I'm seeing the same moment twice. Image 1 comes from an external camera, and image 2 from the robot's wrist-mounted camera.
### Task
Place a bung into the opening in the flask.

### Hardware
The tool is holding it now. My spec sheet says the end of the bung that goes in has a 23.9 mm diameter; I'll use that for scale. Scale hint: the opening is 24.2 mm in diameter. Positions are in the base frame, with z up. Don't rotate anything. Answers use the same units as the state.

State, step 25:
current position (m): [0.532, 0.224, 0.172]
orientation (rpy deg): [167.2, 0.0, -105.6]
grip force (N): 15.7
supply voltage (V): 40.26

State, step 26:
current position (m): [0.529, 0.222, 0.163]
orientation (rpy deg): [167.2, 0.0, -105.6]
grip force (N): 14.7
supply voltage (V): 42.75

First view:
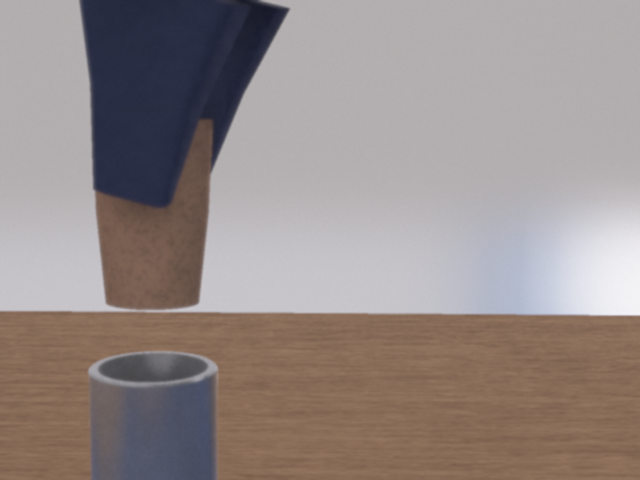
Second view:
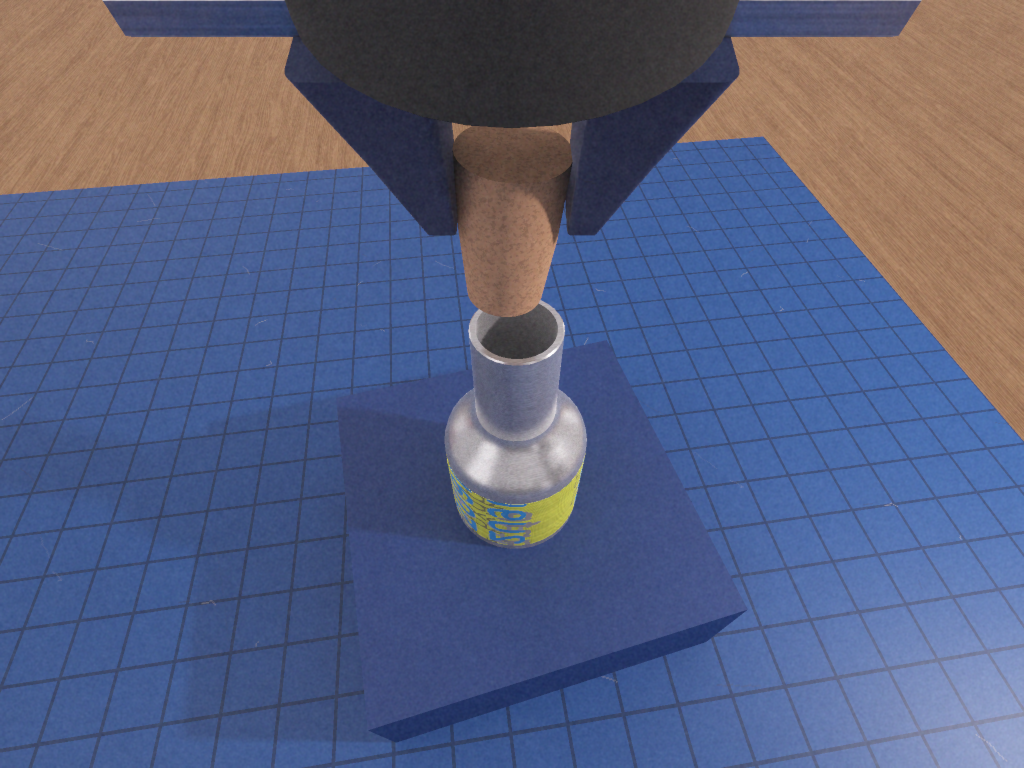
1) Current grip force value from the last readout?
14.7 N
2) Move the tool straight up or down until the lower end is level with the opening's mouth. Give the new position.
[0.529, 0.222, 0.148]
